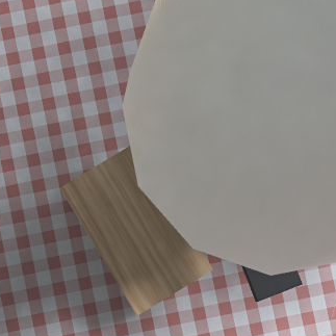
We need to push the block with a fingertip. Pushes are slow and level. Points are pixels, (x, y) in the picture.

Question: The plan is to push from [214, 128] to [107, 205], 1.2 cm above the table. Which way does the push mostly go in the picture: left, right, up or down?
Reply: left

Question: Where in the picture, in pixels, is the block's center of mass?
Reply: [137, 231]

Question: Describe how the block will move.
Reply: It slides, and turns counterclockwise by about 35° (seen from above).
